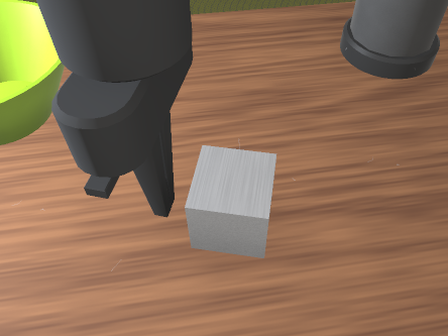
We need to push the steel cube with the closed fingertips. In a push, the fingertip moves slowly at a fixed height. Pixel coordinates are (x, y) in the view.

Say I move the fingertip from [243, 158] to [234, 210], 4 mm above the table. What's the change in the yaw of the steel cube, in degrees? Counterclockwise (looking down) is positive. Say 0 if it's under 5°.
0
